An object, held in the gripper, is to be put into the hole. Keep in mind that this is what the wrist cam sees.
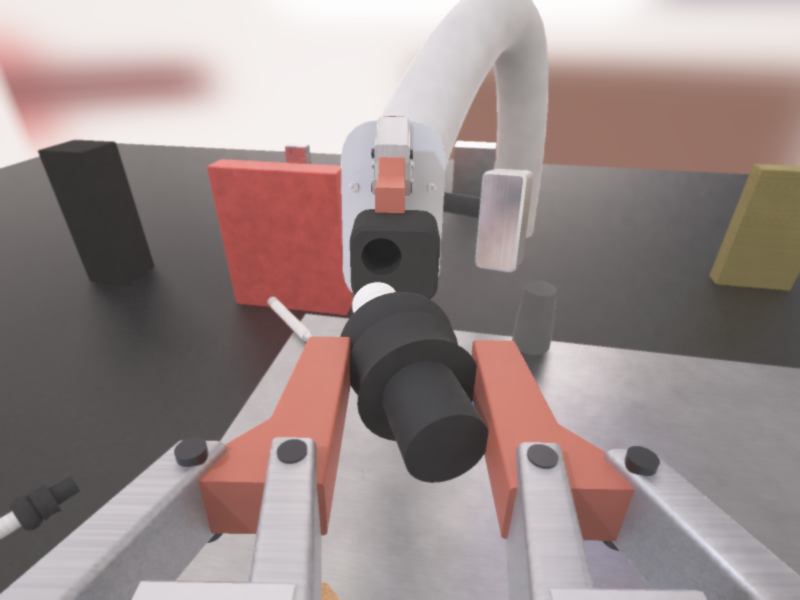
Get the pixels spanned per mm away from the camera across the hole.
2.5

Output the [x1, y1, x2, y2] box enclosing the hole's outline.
[361, 238, 401, 274]

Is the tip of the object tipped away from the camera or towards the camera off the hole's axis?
away

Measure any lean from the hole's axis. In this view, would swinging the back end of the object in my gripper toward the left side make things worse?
No

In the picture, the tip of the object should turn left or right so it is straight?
right

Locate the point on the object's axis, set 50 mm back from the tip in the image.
[435, 424]

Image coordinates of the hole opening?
[381, 256]

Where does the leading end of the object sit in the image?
[374, 302]

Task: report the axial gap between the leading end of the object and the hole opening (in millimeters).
45.9 mm

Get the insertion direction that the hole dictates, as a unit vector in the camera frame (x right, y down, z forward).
[0.00, -0.48, 0.88]

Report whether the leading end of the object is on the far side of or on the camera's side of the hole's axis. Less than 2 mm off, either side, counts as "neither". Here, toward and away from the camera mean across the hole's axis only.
camera's side

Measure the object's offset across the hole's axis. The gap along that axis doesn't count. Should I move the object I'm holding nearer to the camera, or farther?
I should move it farther.

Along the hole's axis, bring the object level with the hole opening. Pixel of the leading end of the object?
[381, 241]

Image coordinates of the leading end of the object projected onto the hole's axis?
[375, 321]

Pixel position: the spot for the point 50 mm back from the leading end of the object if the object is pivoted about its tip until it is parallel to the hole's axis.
[361, 432]

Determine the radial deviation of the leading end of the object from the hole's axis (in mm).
6.1 mm

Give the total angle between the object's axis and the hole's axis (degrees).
16°
